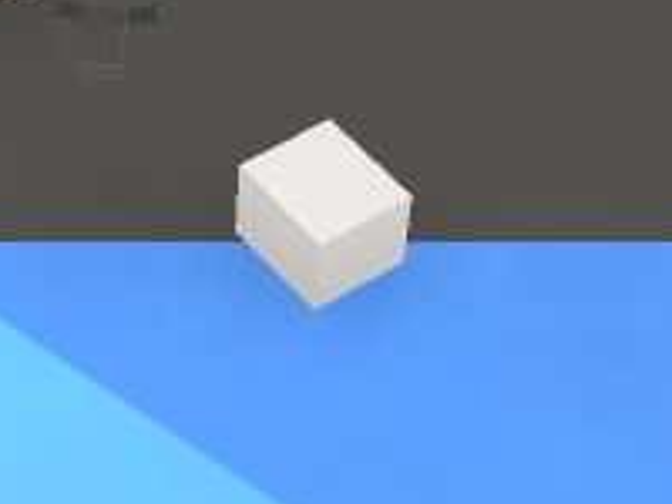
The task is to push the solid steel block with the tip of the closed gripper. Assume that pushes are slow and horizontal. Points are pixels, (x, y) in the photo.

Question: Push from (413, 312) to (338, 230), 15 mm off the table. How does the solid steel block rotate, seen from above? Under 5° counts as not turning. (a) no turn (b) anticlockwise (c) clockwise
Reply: a
